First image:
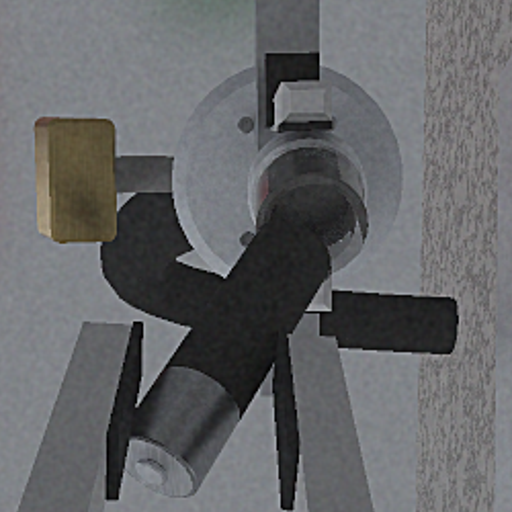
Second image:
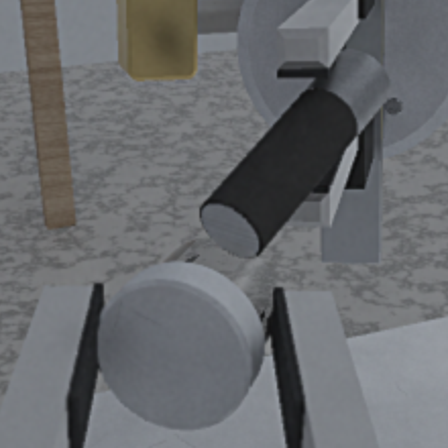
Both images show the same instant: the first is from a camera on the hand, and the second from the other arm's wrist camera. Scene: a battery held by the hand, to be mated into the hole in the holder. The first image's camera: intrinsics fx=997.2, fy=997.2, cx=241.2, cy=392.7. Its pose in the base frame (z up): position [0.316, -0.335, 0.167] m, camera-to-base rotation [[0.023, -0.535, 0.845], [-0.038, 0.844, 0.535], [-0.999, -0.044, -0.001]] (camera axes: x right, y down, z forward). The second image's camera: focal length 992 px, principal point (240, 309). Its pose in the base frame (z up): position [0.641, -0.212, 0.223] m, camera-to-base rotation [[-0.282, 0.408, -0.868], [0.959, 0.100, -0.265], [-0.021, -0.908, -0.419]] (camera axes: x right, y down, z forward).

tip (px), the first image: (293, 250)
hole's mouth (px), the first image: (312, 227)
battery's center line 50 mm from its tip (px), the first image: (154, 468)
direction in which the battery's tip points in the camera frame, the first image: [0.44, -0.72, 0.54]
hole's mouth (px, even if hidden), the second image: (218, 297)
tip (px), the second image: (229, 231)
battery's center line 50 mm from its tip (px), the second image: (361, 77)
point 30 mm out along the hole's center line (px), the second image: (265, 239)
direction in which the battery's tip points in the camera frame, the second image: [-0.55, 0.68, -0.48]
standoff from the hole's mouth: 20.4 mm
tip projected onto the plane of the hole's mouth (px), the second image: (194, 269)
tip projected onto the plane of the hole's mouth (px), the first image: (289, 206)

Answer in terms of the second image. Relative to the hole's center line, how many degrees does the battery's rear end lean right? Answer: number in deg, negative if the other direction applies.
18.8

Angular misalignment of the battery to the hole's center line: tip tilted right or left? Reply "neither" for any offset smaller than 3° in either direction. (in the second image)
left

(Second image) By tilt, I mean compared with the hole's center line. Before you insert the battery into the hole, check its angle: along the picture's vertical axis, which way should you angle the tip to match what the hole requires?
Up

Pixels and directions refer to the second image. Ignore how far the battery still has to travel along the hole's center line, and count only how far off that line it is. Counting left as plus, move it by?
-4.3 mm

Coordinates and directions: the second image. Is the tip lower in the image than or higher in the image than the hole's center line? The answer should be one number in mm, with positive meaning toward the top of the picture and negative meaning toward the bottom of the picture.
4.6

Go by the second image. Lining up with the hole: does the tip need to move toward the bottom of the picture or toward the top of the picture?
down

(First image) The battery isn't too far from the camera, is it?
No, it isn't.

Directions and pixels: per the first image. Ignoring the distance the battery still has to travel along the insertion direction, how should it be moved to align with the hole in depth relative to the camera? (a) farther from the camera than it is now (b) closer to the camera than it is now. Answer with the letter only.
a
